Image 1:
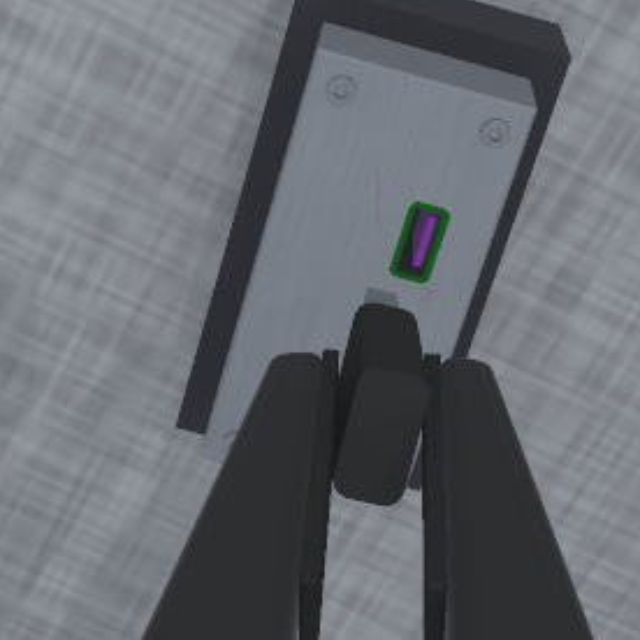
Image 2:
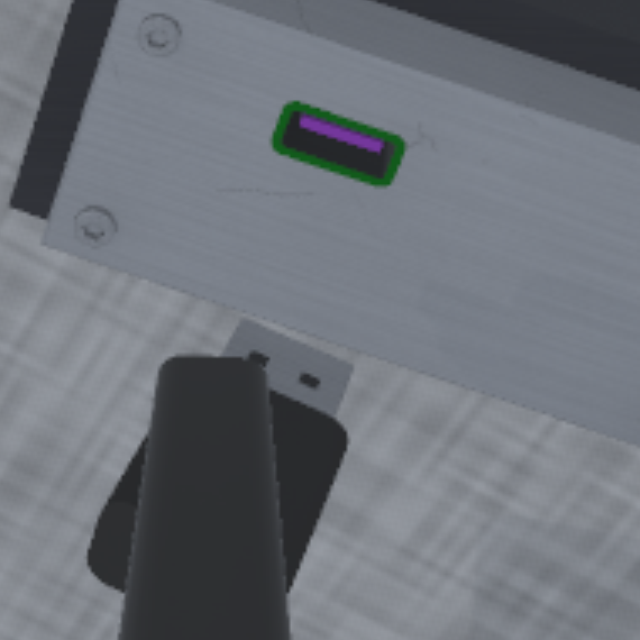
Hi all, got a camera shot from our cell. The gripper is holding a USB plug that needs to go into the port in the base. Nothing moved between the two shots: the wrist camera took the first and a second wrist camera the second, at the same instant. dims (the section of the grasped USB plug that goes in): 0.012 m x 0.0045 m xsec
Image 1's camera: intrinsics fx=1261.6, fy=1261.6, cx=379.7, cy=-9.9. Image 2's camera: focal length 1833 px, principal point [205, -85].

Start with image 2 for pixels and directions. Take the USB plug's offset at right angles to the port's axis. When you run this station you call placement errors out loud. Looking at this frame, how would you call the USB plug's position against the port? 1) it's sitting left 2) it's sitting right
1
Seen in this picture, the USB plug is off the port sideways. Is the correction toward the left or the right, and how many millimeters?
Toward the right, 1.9 mm
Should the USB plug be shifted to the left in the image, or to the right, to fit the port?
It should be shifted to the right.
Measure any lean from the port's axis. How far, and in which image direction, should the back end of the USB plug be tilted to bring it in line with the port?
10° to the right
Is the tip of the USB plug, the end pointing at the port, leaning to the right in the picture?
Yes
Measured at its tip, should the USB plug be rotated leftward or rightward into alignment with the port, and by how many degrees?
Leftward, 10°
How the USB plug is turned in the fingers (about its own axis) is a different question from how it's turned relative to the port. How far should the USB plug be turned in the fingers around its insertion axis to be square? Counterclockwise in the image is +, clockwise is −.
13°
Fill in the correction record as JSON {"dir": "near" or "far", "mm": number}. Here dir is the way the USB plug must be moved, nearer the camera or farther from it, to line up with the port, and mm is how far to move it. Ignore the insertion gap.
{"dir": "near", "mm": 7.3}
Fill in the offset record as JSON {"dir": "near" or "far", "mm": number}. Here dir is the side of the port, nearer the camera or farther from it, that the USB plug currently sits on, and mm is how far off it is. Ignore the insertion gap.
{"dir": "far", "mm": 7.3}
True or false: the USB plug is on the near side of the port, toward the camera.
False
